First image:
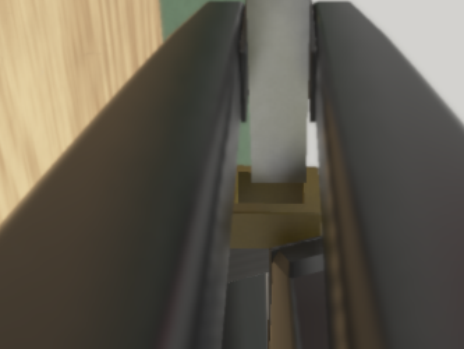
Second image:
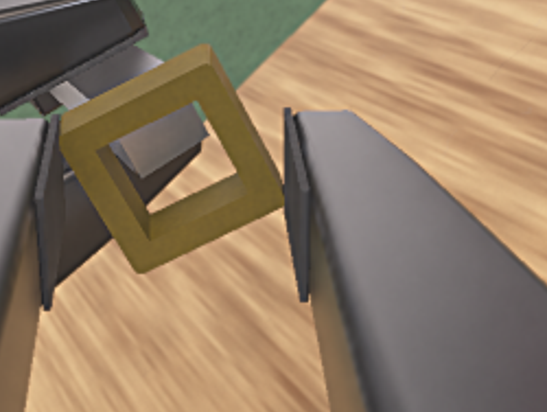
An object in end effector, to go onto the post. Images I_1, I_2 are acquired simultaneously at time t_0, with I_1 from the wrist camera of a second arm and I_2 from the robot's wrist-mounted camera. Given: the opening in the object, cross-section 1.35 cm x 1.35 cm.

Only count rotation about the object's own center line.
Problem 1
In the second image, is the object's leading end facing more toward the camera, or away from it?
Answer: Away
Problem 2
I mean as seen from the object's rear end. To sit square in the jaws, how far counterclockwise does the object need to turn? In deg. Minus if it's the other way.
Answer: -26
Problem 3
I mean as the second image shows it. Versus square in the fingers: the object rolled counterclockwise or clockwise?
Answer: Counterclockwise
